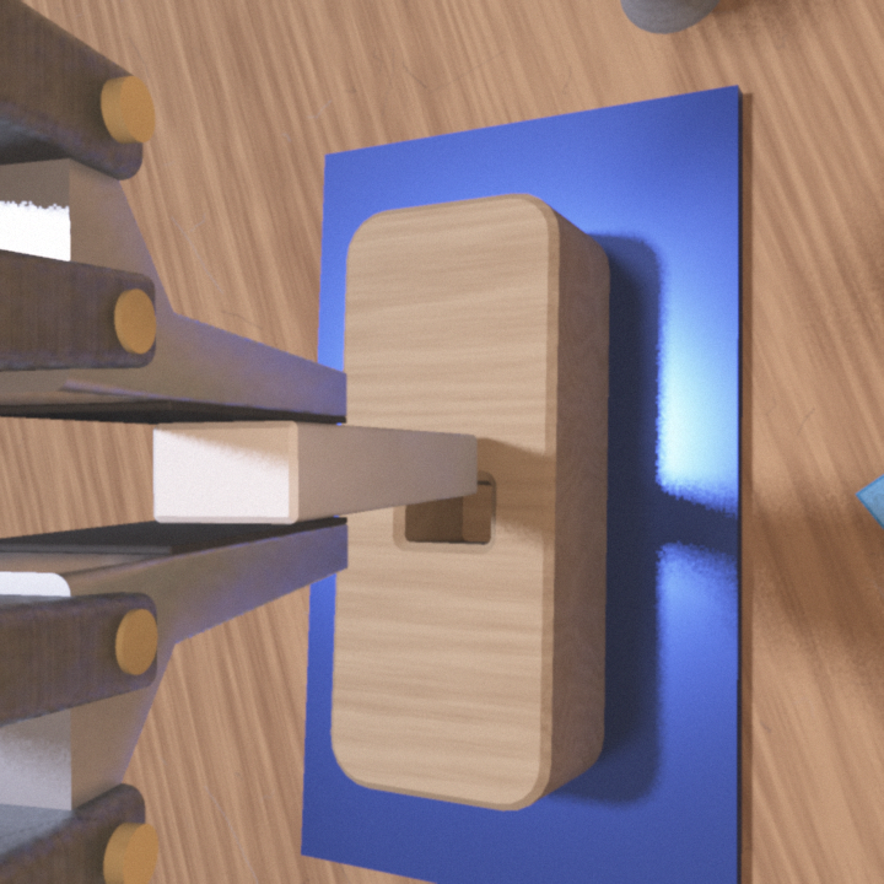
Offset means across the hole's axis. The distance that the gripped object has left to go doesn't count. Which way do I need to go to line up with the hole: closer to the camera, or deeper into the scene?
Closer to the camera.
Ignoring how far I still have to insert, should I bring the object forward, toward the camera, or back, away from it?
I should bring it forward.
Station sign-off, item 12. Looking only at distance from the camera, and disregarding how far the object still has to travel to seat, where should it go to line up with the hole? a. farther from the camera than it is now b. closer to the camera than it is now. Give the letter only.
b
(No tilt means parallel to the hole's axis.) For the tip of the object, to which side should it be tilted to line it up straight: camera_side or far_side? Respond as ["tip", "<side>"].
["tip", "camera_side"]
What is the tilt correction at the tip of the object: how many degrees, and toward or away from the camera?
12° toward the camera
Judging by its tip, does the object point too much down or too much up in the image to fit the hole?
up
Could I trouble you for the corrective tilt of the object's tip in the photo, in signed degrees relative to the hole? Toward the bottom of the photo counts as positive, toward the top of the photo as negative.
+3°
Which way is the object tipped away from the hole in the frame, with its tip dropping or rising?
rising
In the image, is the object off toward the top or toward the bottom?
Top
